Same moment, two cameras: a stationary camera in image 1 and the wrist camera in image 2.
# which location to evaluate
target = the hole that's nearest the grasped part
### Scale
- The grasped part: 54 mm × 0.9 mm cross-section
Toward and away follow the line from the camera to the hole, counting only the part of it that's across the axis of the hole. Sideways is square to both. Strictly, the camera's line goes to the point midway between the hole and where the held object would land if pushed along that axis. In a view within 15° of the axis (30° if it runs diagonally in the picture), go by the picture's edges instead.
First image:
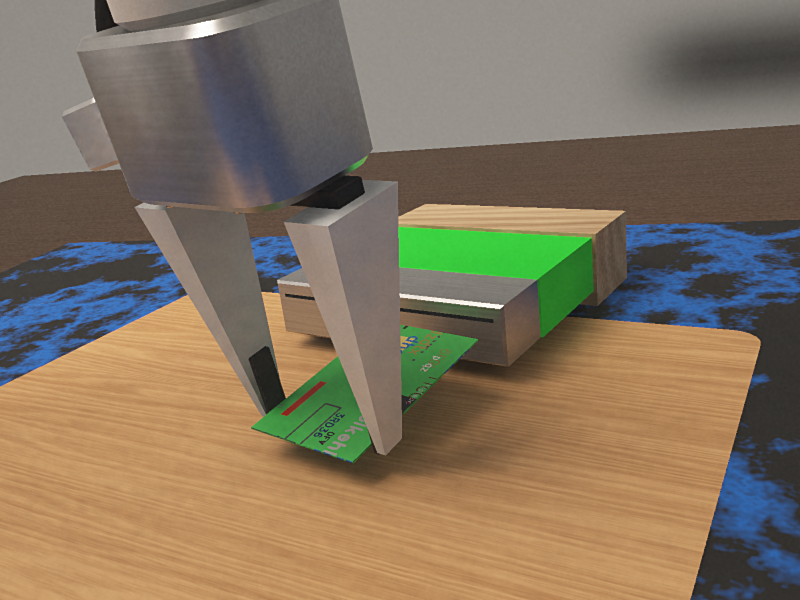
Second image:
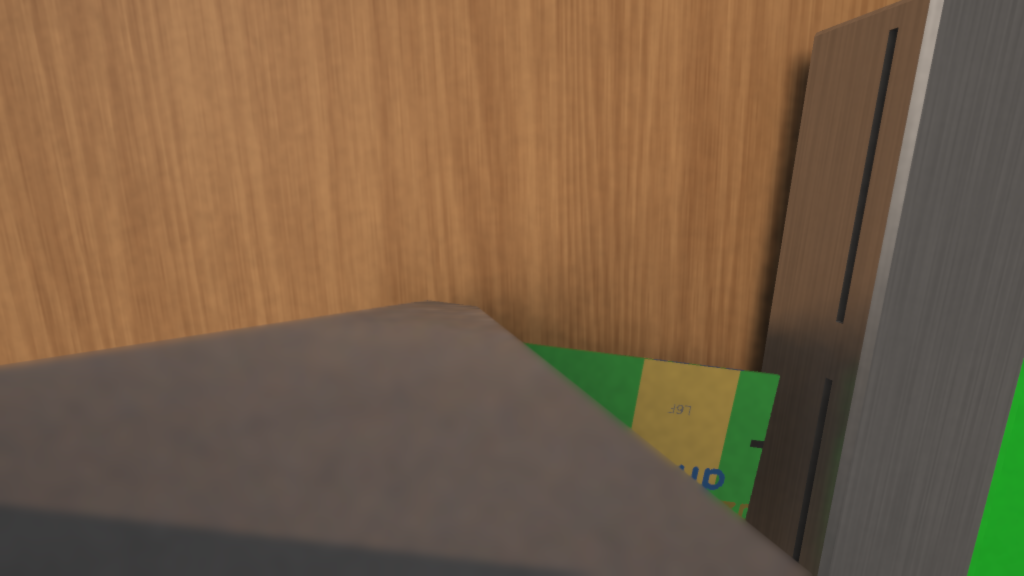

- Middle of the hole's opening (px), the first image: (439, 314)
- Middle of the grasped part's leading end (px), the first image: (427, 330)
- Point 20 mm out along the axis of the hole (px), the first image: (416, 330)
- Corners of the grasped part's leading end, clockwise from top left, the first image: (383, 321), (475, 338), (475, 340), (383, 322)
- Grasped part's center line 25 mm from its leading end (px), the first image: (394, 359)
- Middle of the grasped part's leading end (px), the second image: (751, 491)
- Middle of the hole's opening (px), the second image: (806, 499)
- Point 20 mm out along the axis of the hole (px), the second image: (721, 503)
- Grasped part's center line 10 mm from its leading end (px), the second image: (706, 485)
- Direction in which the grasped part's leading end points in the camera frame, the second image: [0.99, 0.12, 0.01]
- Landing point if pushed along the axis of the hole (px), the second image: (795, 489)
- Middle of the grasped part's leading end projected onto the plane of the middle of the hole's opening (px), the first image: (439, 321)
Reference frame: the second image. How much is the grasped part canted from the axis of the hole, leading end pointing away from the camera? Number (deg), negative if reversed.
-5
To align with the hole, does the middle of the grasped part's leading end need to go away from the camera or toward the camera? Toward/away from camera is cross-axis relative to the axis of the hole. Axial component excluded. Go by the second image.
Toward
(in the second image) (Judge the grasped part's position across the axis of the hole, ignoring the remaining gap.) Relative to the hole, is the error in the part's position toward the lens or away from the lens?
Away from the lens
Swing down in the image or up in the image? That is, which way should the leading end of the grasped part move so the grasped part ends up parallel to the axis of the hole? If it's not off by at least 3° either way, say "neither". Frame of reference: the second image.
Up
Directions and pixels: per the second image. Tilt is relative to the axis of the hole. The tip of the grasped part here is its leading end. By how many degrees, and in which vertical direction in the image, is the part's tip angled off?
9° down
